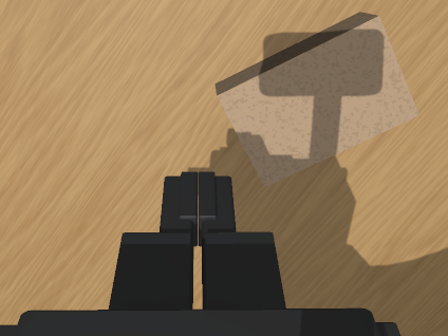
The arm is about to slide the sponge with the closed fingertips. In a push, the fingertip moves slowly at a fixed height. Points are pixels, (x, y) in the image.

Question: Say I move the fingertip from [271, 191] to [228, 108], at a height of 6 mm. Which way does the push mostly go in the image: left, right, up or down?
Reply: up

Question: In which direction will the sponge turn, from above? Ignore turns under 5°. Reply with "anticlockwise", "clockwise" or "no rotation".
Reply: clockwise
